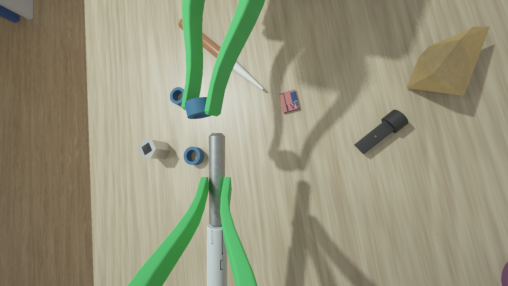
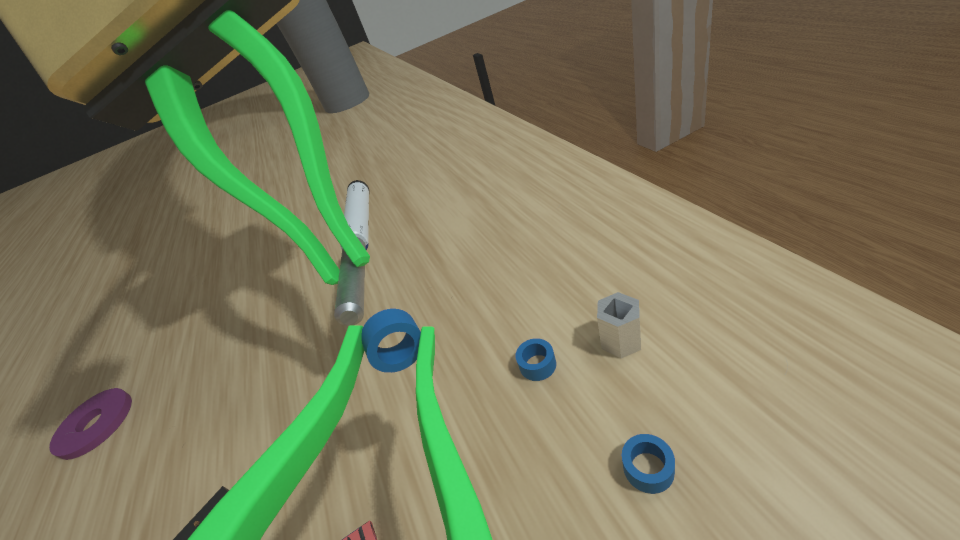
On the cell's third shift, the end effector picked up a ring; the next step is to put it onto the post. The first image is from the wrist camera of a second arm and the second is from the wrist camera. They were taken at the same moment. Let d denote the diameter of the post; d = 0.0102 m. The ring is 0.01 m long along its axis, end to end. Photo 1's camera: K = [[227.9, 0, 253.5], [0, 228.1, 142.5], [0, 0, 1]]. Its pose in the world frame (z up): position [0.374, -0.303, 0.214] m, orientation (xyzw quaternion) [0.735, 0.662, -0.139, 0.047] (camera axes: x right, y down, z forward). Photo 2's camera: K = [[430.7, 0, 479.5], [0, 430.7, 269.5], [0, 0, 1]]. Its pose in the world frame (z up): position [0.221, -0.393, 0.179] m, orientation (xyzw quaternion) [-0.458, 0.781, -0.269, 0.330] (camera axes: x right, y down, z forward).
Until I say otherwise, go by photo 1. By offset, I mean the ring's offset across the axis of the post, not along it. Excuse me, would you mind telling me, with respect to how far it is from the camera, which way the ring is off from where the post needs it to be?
Too far from the camera
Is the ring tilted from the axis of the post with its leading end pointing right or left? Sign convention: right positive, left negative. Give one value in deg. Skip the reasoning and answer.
12
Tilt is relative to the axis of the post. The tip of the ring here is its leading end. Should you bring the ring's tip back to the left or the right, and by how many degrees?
The left, 12°
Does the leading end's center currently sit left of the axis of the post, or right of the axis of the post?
Left
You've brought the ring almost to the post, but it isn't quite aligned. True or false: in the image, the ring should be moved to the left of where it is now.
False
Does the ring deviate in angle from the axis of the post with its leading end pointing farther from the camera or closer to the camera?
Closer
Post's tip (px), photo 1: (216, 132)
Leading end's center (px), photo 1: (201, 115)
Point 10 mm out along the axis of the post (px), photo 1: (216, 117)
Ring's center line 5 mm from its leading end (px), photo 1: (200, 108)
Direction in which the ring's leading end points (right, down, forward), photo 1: [0.22, 0.97, -0.05]
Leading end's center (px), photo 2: (388, 332)
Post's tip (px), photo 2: (348, 317)
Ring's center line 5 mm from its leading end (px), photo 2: (392, 340)
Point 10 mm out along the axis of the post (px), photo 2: (347, 335)
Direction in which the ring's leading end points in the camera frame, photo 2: [-0.42, -0.40, 0.82]
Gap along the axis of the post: 12 mm
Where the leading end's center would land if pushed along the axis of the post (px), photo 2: (387, 312)
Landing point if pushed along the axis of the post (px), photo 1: (201, 133)
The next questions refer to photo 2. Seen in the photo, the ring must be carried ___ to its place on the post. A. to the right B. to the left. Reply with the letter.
B
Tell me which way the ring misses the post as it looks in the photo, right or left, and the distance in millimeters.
Right, 13 millimeters
